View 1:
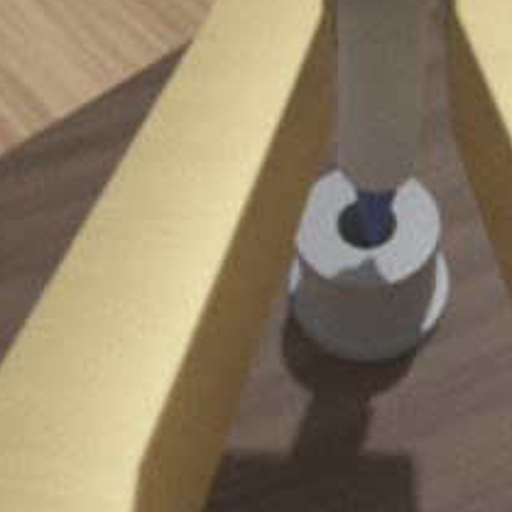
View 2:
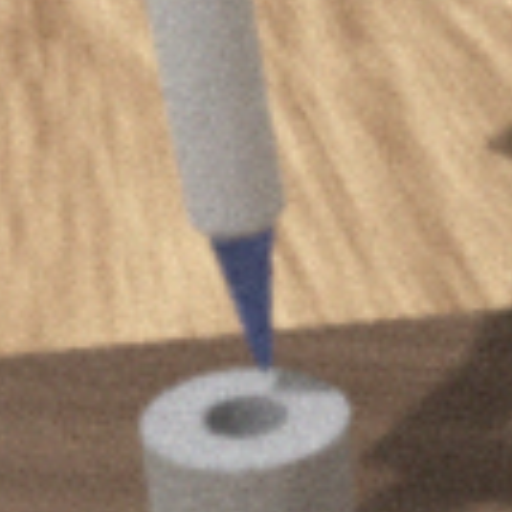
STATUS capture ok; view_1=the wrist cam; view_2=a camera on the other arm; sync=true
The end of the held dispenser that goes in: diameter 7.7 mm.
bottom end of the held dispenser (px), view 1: (373, 242)
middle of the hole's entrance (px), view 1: (366, 223)
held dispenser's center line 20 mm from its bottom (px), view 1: (377, 158)
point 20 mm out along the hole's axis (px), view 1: (363, 150)
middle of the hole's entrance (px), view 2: (245, 416)
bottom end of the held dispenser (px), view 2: (265, 367)
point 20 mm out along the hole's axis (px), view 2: (231, 246)
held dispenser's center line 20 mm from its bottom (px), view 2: (235, 203)
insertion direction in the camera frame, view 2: [0.03, 0.91, 0.42]
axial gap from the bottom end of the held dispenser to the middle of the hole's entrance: 3.2 mm
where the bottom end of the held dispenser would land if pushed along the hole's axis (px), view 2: (266, 393)
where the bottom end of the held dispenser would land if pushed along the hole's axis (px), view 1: (373, 253)
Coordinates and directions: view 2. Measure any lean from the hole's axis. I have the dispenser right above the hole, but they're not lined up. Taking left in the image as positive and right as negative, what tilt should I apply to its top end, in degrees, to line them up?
-5°
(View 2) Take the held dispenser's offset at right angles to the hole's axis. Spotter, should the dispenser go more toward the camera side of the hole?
Yes
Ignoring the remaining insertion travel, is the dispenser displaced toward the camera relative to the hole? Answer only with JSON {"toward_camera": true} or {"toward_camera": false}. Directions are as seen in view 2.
{"toward_camera": false}
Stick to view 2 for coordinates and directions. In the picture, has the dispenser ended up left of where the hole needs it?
No
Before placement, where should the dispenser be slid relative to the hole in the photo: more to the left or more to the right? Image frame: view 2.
It should be slid more to the left.
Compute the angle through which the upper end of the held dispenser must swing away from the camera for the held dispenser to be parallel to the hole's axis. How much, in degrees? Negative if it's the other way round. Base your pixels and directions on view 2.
3
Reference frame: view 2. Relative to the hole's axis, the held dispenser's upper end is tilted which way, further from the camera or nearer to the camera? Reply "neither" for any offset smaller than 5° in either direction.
neither
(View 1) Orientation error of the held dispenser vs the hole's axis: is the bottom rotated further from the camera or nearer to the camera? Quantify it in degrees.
nearer, 5°
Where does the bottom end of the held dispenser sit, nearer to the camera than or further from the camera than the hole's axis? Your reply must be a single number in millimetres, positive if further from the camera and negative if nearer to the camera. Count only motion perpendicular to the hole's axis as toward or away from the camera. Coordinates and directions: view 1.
-5.5
